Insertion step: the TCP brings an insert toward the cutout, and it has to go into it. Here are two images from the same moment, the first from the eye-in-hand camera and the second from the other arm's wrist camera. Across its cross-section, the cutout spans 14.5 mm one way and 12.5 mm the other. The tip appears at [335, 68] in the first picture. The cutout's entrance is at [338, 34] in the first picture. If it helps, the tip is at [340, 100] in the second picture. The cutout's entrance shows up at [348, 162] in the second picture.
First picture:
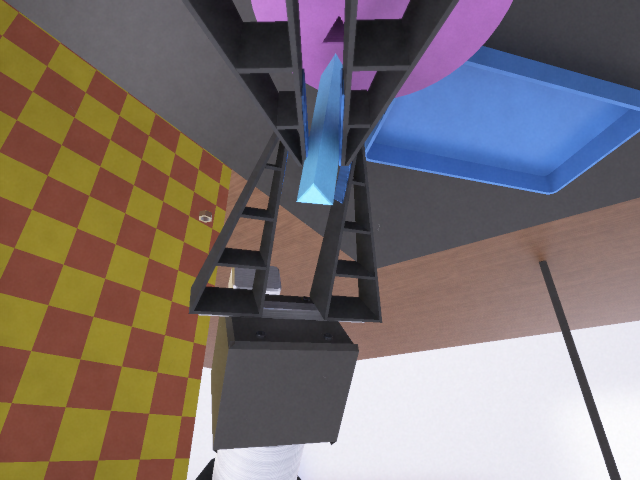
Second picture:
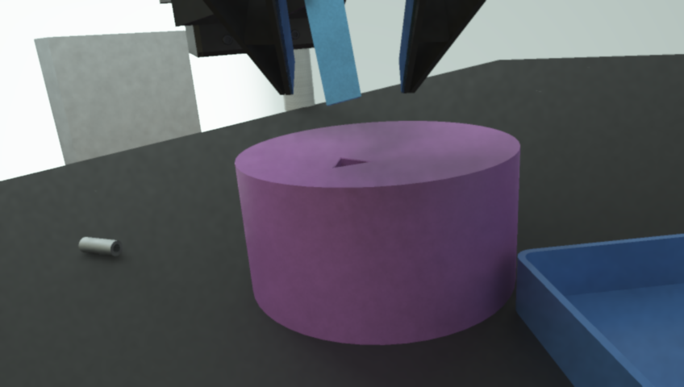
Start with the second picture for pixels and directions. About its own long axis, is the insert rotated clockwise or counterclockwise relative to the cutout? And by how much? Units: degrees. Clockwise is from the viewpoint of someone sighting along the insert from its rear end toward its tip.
Counterclockwise, 1 degree
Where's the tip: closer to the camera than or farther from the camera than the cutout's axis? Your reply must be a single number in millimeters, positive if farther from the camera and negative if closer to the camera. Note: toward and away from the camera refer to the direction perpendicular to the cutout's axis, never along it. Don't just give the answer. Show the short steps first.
The second picture: tip at [340, 100], cutout at [348, 162]
The first picture: tip at [335, 68], cutout at [338, 34]
Let g be the gap along the axis, d the offset away from the second picture's camera, and s the offset to the right in the second picture
s ≈ -1.2 mm
In the second picture it looks 21.4 mm out along the axis: 0.97 g + 0.25 d = 21.4
In the first picture it looks 13.1 mm out along the axis: 0.52 g - 0.78 d + 0.35 s = 13.1
Solving: g = 22.6 mm, d = -2.2 mm
Answer: -2.2
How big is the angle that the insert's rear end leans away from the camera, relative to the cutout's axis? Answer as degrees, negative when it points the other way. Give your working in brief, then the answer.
If it were straight, the insert would be seen about 83° from end-on
It's seen about 80° from end-on
Its rear end leans 83 - 80 = 3° closer to the camera, so its tip points farther from the camera
Answer: -3
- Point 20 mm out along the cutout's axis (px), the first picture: [339, 61]
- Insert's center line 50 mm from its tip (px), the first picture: [321, 153]
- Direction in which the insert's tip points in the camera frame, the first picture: [0.13, -0.86, 0.49]
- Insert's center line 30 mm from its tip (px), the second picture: [322, 10]
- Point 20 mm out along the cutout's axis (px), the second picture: [344, 107]
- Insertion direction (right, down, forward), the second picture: [0.07, 0.95, 0.30]
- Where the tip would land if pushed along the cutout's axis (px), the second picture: [345, 163]
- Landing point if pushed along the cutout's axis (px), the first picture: [334, 37]
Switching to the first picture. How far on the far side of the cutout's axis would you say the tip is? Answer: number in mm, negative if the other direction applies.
1.5
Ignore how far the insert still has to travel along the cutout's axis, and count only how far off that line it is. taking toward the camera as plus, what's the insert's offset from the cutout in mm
-1.5 mm
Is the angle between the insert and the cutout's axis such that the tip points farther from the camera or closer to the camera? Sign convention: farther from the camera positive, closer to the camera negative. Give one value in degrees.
1
